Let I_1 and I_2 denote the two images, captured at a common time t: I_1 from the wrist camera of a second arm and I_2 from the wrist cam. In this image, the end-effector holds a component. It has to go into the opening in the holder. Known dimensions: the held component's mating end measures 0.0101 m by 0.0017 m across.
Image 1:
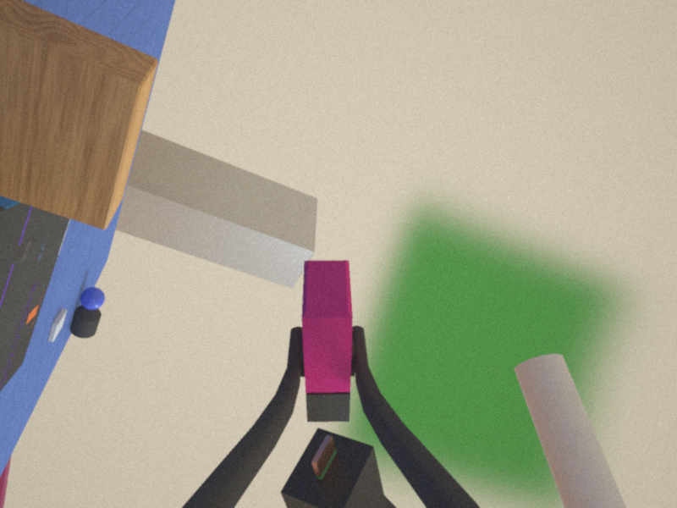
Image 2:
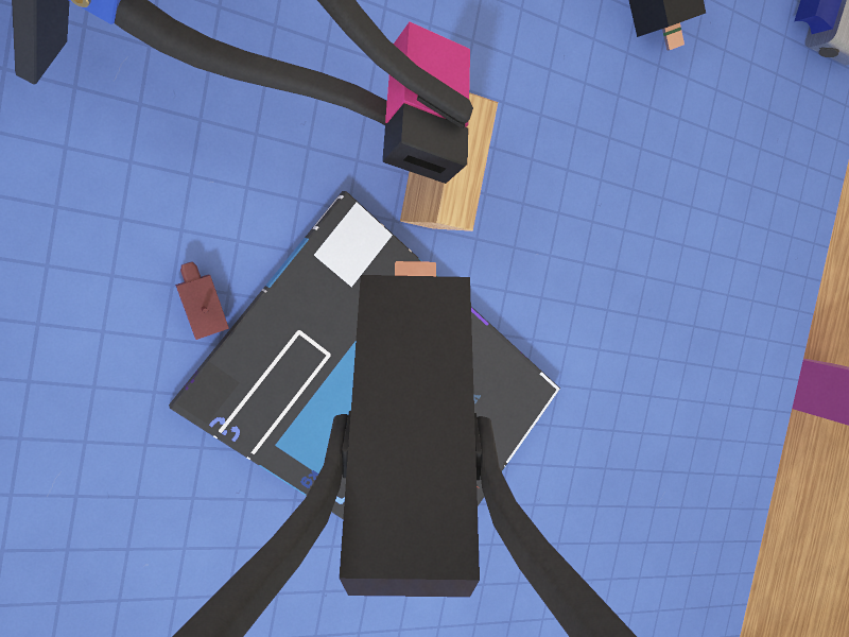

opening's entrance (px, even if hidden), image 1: x=328, y=391
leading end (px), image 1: x=321, y=448
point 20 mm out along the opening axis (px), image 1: x=328, y=434
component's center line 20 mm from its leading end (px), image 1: x=333, y=485
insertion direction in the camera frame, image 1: [0.01, -0.79, -0.61]
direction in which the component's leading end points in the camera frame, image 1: [-0.17, -0.81, -0.56]
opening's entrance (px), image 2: x=424, y=164
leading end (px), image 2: x=415, y=263
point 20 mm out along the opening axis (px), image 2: x=421, y=233
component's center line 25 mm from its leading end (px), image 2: x=413, y=354
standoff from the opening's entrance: 27 mm
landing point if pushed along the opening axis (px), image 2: x=420, y=168
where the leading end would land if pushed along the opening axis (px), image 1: x=320, y=392
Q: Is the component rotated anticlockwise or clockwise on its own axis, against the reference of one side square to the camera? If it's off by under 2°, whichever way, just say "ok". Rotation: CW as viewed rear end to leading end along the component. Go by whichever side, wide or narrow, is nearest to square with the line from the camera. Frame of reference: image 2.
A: ok
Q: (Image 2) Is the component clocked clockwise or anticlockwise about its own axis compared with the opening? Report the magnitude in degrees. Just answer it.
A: 28° anticlockwise
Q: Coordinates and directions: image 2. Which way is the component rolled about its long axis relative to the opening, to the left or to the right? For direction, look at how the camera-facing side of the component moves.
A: left
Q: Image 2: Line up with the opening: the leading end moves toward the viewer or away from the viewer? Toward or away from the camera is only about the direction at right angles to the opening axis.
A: toward
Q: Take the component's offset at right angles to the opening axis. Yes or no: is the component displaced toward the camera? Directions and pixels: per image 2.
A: No
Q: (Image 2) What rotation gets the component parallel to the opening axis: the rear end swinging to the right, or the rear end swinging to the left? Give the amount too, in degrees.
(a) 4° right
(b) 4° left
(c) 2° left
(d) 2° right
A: c
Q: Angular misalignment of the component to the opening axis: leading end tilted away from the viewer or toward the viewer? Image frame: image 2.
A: away
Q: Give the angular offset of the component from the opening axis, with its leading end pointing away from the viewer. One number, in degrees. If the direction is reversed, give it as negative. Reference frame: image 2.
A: 10
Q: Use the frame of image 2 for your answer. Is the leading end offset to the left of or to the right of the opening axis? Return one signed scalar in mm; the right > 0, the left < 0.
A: -1
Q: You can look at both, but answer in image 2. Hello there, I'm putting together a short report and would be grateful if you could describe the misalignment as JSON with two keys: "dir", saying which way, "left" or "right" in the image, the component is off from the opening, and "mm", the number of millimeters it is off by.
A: {"dir": "left", "mm": 1}
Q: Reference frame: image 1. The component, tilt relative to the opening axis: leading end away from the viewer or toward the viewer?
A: away
